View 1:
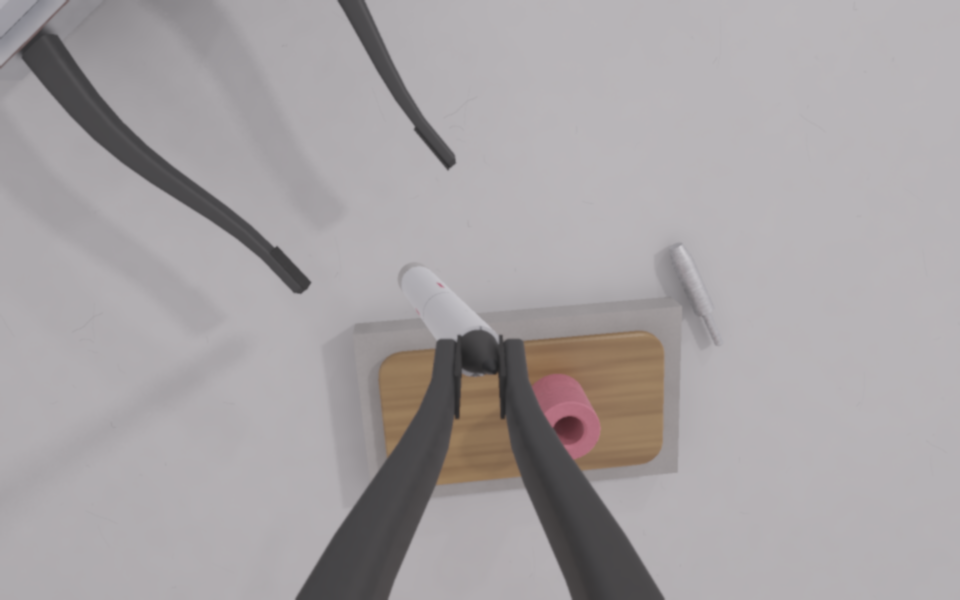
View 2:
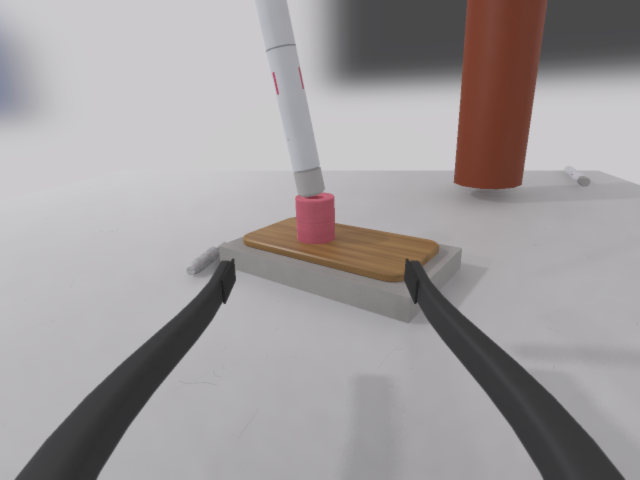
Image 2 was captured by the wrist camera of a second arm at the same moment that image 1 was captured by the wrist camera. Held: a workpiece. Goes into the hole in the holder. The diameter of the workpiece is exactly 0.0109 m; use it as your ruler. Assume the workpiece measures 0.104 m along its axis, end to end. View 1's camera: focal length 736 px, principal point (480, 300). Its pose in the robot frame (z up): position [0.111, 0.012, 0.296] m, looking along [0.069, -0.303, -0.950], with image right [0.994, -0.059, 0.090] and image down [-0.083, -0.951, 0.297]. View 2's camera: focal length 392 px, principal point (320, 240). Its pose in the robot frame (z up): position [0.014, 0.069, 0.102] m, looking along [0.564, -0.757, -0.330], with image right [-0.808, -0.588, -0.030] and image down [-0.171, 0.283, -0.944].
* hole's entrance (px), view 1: (568, 431)
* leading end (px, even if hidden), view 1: (414, 278)
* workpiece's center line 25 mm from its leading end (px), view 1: (426, 292)
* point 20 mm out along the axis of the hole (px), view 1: (580, 458)
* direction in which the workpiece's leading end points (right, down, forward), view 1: [-0.23, -0.20, 0.95]
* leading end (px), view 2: (312, 193)
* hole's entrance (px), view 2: (314, 196)
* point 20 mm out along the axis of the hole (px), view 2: (313, 164)
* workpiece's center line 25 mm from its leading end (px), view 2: (298, 129)
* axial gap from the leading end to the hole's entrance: 22 mm
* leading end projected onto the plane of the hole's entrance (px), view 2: (313, 244)
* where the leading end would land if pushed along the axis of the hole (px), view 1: (413, 261)
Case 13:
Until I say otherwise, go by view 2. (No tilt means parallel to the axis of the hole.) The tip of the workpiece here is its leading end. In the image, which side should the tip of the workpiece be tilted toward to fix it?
Left
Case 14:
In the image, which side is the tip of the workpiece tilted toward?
Right
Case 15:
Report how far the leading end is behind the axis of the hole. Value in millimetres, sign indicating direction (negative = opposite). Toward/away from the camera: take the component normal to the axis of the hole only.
-89
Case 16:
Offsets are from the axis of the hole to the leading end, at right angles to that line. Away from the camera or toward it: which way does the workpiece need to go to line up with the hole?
away
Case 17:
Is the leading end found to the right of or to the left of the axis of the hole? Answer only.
left
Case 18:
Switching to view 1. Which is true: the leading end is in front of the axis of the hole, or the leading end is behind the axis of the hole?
in front
